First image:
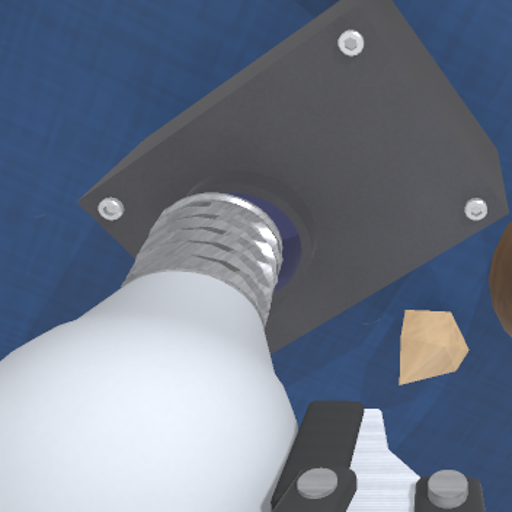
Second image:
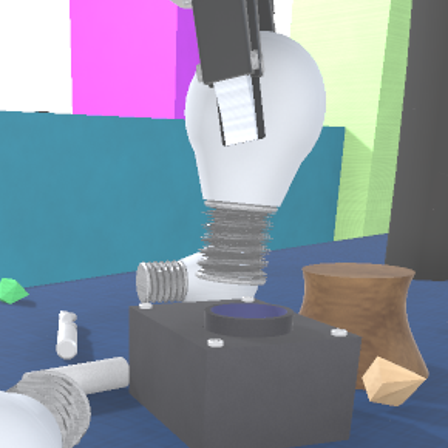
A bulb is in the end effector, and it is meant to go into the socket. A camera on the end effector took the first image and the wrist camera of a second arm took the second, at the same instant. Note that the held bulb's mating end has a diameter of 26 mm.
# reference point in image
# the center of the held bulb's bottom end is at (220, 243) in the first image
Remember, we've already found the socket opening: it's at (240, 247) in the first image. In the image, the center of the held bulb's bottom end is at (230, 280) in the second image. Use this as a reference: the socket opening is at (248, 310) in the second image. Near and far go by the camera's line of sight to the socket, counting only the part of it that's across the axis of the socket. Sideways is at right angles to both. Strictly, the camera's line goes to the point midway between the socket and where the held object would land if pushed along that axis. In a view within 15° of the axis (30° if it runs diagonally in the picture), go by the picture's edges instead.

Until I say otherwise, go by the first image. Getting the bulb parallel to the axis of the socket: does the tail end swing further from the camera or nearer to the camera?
Nearer
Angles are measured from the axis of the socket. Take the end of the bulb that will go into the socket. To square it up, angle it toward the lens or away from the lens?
Away from the lens
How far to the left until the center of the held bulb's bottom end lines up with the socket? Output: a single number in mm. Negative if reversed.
-4
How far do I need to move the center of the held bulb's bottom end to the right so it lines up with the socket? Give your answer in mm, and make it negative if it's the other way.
4
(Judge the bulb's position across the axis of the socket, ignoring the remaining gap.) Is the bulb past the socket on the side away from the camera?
No
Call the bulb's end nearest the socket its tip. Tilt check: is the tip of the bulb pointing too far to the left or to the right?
left
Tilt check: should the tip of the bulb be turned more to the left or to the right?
right
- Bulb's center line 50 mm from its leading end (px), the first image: (138, 452)
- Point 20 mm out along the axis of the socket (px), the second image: (252, 252)
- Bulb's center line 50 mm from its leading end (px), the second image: (252, 126)
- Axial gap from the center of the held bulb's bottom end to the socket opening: 10 mm
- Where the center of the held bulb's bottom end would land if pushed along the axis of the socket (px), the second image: (228, 309)
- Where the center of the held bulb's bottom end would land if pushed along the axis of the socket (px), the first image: (234, 218)
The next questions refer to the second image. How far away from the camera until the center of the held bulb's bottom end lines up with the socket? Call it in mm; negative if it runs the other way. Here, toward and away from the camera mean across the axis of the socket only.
-1
